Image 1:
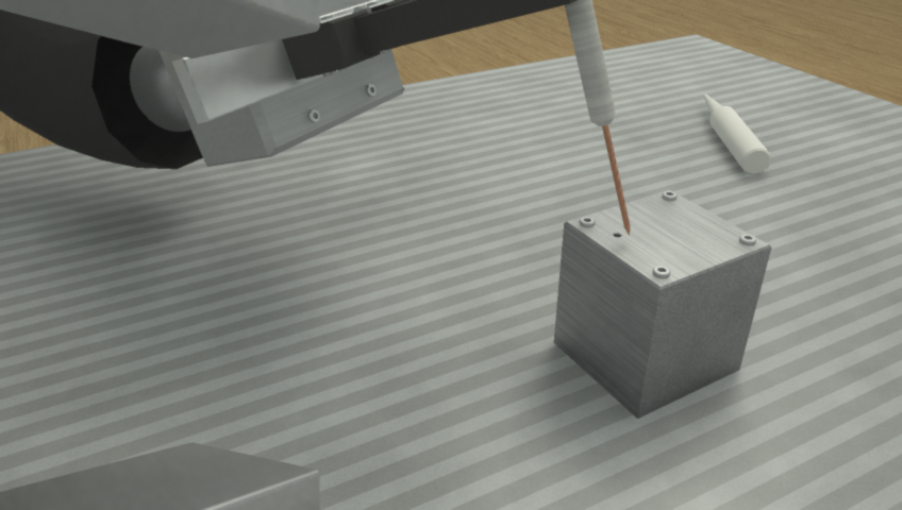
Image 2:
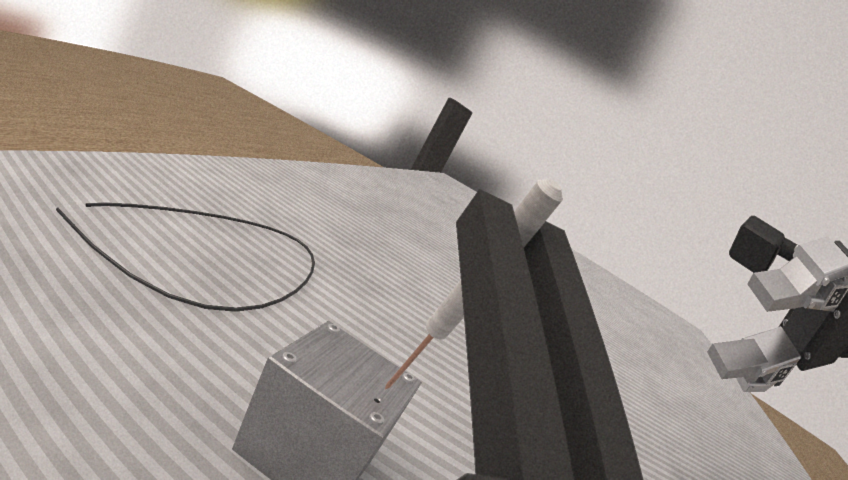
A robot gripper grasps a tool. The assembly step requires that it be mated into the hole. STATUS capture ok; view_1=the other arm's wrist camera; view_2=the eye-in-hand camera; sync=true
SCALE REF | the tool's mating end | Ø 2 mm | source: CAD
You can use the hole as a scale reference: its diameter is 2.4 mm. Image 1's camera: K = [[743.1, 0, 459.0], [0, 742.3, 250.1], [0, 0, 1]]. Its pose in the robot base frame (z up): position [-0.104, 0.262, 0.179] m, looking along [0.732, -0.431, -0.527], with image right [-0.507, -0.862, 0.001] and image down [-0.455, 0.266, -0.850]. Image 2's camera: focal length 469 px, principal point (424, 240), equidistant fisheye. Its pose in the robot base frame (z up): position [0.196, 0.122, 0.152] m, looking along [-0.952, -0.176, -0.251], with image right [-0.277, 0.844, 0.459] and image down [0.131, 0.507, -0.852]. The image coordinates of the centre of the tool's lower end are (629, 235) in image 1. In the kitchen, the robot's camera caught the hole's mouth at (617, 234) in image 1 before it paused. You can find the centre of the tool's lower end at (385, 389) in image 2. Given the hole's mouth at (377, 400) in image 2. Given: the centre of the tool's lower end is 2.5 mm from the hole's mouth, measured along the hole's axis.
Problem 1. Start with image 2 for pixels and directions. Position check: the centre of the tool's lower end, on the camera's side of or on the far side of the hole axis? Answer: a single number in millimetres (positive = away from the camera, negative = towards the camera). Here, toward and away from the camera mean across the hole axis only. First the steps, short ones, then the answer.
Image 2: bottom at (385, 389), hole at (377, 400)
Image 1: bottom at (629, 235), hole at (617, 234)
Let g be the gap along the axis, d the offset away from image 2's camera, and s the offset to the right in image 2
s ≈ 0.4 mm
In image 2 it looks 5.0 mm out along the axis: 0.83 g + 0.56 d = 5.0
In image 1 it looks 0.3 mm out along the axis: 0.87 g - 0.32 d - 0.38 s = 0.3
Solving: g = 2.5 mm, d = 5.3 mm
So: 5.3
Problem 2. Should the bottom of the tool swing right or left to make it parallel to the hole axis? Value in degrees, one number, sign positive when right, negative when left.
6
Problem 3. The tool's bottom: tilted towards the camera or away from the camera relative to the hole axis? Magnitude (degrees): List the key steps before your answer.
If it were straight, the tool would be seen about 57° from end-on
It's seen about 39° from end-on
Its rear end leans 57 - 39 = 18° towards the camera, so its bottom points away from the camera
So: Away, 18 degrees
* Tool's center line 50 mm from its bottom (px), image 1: (596, 85)
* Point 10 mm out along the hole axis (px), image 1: (620, 208)
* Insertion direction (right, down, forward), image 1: [0.00, 0.85, 0.53]
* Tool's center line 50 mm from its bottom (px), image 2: (453, 309)
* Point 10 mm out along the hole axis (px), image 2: (389, 380)
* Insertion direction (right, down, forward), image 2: [-0.46, 0.85, 0.25]
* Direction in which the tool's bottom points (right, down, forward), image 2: [-0.47, 0.69, 0.55]
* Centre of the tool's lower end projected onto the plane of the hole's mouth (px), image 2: (382, 394)
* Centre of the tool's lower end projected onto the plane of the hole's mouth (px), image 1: (628, 241)
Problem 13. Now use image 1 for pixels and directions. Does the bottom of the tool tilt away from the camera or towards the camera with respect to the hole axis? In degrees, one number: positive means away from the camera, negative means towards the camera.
-7
